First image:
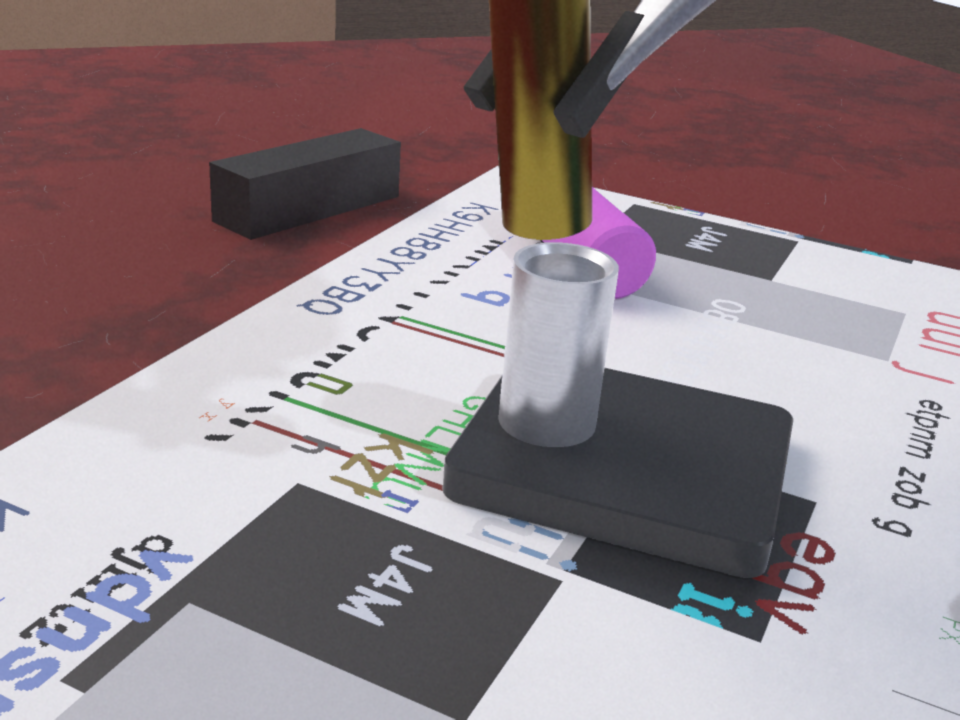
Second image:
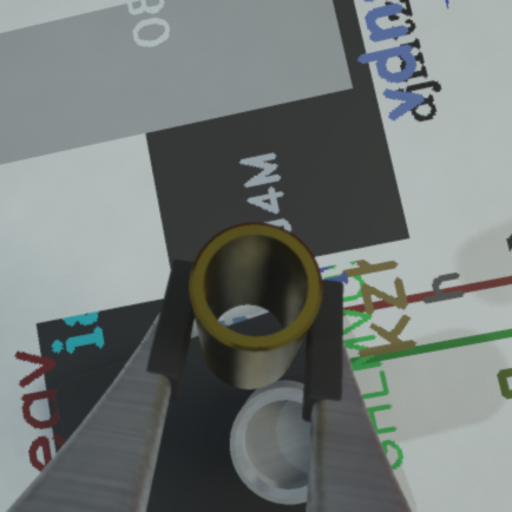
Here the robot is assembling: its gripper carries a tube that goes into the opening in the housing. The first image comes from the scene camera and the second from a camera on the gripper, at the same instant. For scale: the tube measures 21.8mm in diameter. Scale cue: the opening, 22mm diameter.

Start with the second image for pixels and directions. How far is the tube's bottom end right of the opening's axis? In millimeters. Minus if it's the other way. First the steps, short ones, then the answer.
Leading end at (248, 341), opening at (286, 445)
Gap along the axis ≈ 21.4 mm
Pushed straight in, it lands at (251, 342)
Its miss has a component of 33.4 px left
Scale that way ≈ 3.97 px/mm
Offset = 33.4 / 3.97 = 8.4 mm
Final answer: -8.4
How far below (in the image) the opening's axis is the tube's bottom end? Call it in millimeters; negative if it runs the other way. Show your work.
Leading end at (248, 341), opening at (286, 445)
Gap along the axis ≈ 21.4 mm
Pushed straight in, it lands at (251, 342)
Its miss has a component of 102.9 px up in the image
Scale that way ≈ 4.01 px/mm
Offset = 102.9 / 4.01 = 25.7 mm
Final answer: -25.7
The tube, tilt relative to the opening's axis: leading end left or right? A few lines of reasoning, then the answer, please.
Leading end at (248, 341)
50 mm back along its center line: (254, 295)
If it were straight, that would be at (236, 338)
The difference has a component of 17.9 px right
At about 5.83 px/mm, that's 17.9 / 5.83 = 3.1 mm
Its rear end leans asin(3.1 / 50) = 4° that way, so its leading end points left
Final answer: left
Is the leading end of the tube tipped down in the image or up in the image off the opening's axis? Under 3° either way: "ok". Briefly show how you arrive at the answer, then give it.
Leading end at (248, 341)
50 mm back along its center line: (254, 295)
If it were straight, that would be at (236, 338)
The difference has a component of 43.5 px up in the image
At about 5.84 px/mm, that's 43.5 / 5.84 = 7.4 mm
Its rear end leans asin(7.4 / 50) = 9° that way, so its leading end points down in the image
Final answer: down
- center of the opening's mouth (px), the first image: (566, 262)
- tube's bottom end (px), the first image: (547, 219)
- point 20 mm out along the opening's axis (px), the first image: (574, 192)
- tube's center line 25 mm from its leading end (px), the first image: (543, 120)
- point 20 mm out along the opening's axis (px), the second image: (287, 455)
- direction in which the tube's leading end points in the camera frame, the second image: [0.07, 0.29, 0.95]
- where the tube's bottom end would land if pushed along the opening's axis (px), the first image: (538, 299)
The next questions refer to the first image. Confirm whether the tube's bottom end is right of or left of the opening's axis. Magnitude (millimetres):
6.0 mm left
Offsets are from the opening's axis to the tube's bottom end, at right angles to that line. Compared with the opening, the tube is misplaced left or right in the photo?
Left
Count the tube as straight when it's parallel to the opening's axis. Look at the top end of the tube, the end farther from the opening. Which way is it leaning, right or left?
Left
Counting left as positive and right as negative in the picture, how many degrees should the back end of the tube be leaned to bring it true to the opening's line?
-7°
